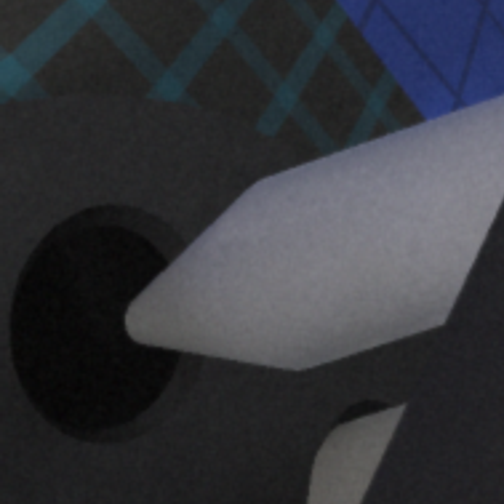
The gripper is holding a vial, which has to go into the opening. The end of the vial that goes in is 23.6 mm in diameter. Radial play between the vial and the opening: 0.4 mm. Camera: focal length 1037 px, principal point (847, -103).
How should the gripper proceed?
Shift the vial 1.1 mm toward the top of the picture and 2.6 mm to the near side. Then guide it straight in.
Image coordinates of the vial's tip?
(145, 319)
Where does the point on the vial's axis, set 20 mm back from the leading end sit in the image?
(285, 272)
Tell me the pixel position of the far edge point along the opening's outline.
(195, 293)
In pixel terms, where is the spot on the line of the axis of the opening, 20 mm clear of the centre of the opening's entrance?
(261, 271)
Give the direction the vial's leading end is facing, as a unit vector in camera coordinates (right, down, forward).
[-0.94, 0.33, 0.10]
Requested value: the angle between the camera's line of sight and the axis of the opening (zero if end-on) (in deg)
46°
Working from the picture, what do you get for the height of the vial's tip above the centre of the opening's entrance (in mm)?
1.1 mm
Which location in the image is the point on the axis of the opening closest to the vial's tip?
(126, 316)
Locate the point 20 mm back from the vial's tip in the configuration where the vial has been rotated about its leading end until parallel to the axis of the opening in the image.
(285, 272)
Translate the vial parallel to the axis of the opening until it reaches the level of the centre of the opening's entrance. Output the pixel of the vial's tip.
(138, 321)
